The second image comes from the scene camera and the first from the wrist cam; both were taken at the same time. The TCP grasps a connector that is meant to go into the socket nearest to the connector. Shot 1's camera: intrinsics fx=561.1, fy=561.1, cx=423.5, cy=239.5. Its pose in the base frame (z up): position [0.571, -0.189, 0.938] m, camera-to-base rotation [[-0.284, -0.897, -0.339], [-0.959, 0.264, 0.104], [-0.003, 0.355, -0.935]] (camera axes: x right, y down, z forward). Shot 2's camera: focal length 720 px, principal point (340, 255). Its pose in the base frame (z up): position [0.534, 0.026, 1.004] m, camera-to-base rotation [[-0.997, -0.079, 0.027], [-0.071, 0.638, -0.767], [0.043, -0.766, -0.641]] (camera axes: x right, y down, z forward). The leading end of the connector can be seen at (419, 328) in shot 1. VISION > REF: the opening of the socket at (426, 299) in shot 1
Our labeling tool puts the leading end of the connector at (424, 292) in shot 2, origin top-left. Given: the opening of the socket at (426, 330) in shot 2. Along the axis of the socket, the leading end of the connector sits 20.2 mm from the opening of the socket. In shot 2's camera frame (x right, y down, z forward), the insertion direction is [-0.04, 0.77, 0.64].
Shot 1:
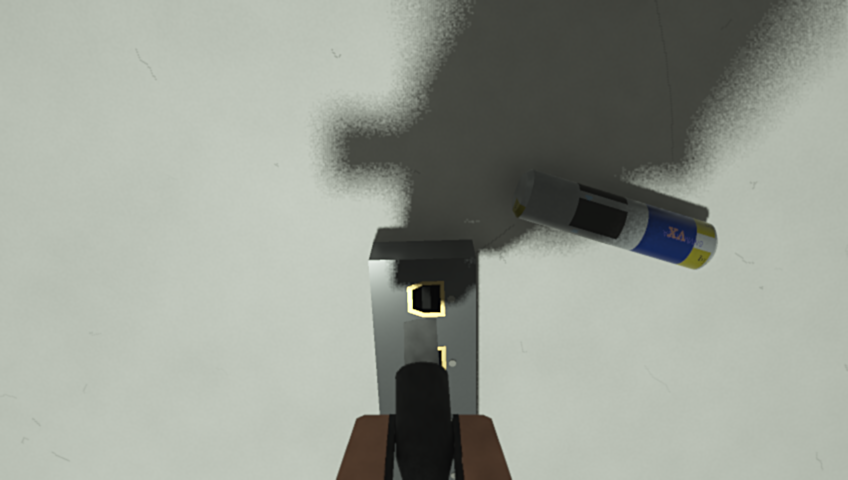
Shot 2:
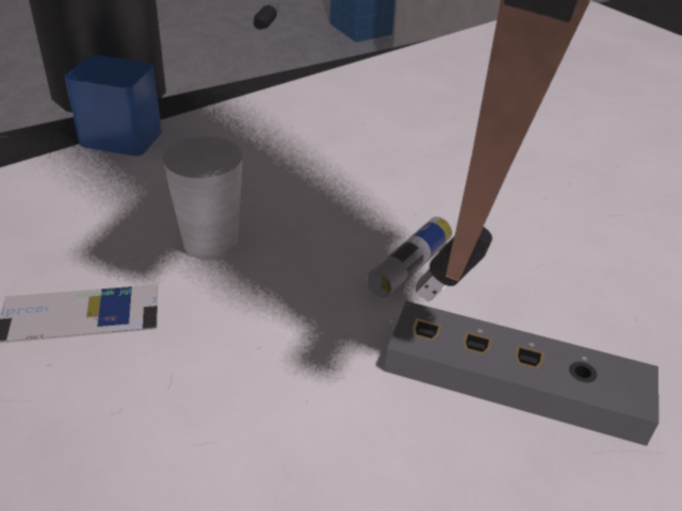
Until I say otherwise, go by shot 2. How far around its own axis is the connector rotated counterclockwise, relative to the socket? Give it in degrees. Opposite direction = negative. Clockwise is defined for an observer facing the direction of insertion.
-2
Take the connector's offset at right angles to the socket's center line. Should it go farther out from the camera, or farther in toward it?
Farther out from the camera, 1.0 mm.
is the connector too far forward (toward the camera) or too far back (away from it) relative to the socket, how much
too far forward, 1.0 mm
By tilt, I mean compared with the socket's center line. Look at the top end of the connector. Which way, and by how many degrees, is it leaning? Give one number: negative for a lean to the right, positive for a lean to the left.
-27°
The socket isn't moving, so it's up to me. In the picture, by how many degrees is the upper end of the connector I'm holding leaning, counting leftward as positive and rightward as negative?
-27°
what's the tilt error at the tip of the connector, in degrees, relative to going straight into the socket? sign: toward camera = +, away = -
-2°
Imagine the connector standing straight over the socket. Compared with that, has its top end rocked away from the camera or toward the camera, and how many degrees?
Toward the camera, 2 degrees.
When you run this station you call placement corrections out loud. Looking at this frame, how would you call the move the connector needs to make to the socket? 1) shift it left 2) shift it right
2
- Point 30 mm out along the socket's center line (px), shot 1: (426, 362)
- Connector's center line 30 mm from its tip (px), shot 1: (425, 459)
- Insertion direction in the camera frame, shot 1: [0.00, -0.35, 0.93]
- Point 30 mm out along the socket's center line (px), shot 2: (436, 271)
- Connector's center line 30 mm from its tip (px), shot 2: (472, 242)
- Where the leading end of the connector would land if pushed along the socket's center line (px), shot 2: (418, 330)
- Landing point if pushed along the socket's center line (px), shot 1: (420, 289)
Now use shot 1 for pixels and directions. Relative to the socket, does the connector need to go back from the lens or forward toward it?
Back from the lens, 2.8 mm.
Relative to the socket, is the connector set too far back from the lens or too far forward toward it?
Too far forward toward the lens, 2.8 mm.
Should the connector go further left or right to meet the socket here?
right
